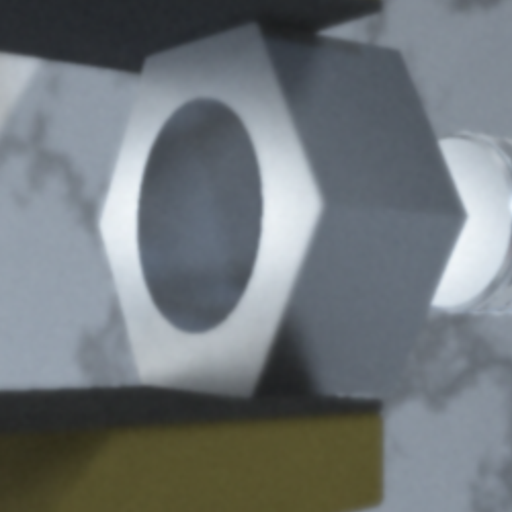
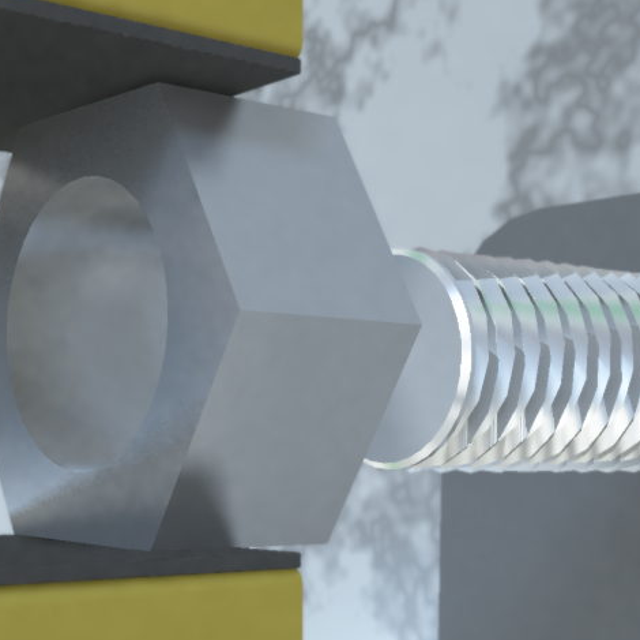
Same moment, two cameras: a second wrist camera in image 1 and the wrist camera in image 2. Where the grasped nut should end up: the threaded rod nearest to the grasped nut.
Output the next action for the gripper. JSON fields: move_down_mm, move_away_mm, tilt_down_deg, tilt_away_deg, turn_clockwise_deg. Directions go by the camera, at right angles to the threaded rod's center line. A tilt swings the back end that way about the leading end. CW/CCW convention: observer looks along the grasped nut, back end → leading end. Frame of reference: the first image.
{"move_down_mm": -0.7, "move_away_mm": -0.4, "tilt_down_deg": 0, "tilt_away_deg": -2, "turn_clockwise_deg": 0}
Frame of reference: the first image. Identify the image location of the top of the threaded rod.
x=445, y=222
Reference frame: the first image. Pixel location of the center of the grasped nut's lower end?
x=337, y=226
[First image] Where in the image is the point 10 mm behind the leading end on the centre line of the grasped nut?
x=197, y=216
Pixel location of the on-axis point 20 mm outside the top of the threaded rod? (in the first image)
x=190, y=201
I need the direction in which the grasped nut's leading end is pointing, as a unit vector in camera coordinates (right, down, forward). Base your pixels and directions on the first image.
[0.81, 0.00, 0.59]
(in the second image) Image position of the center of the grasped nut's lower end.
x=257, y=337
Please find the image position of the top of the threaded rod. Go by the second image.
x=385, y=359
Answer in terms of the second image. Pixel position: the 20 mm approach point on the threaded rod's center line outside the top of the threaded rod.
x=52, y=341
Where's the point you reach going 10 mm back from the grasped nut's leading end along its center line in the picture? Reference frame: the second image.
x=84, y=325
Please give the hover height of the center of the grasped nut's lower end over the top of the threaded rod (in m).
0.0089 m
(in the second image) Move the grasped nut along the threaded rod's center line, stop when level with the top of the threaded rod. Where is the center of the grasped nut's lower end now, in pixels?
x=392, y=345
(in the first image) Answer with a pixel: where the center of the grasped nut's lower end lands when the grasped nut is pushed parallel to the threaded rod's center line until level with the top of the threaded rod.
x=439, y=233
